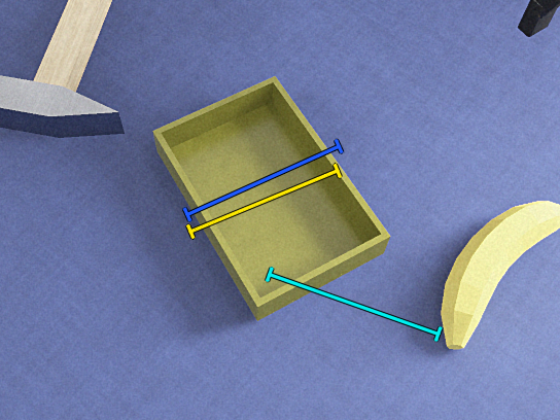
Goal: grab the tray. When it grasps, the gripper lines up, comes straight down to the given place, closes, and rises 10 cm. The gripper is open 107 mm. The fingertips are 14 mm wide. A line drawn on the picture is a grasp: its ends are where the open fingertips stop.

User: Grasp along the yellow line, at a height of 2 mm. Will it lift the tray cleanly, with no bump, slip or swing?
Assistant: Yes.
